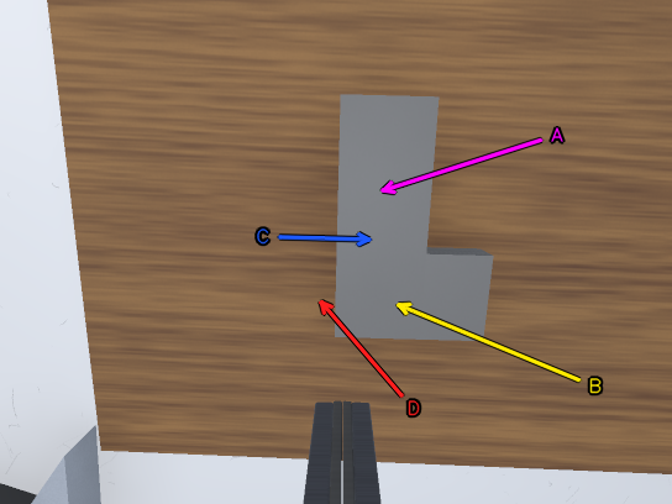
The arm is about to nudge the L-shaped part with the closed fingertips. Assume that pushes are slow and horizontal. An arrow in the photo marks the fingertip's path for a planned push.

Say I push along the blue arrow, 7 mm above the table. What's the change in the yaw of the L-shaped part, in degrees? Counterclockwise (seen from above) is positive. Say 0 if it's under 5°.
0
